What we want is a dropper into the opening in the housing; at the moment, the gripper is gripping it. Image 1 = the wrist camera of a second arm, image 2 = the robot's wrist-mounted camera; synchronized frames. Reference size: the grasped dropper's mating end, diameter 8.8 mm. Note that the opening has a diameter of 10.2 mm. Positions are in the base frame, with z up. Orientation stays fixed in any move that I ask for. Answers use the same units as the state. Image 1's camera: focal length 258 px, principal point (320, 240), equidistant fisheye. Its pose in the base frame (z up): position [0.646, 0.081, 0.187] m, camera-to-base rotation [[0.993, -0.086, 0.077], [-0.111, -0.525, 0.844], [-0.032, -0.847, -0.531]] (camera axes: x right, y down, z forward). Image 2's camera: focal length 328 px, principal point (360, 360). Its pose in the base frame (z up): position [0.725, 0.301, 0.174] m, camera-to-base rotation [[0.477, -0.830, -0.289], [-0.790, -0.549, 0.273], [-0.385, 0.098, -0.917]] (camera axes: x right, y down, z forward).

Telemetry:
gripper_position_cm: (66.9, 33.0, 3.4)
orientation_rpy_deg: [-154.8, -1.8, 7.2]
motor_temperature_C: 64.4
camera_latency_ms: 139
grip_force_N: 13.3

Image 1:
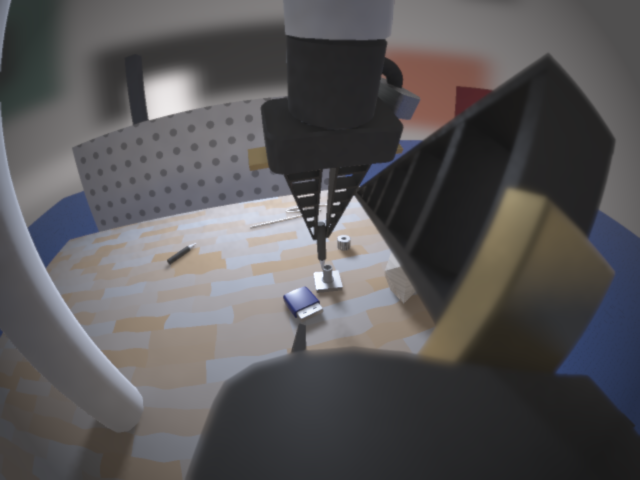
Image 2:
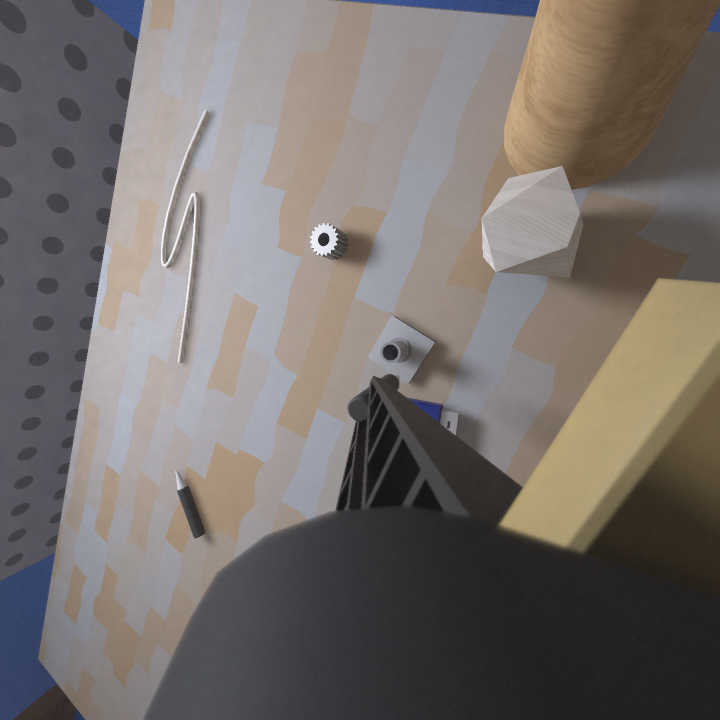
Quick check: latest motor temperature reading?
64.4 C
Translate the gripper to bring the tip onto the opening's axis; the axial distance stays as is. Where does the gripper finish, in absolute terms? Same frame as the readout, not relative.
(67.7, 34.4, 3.4)
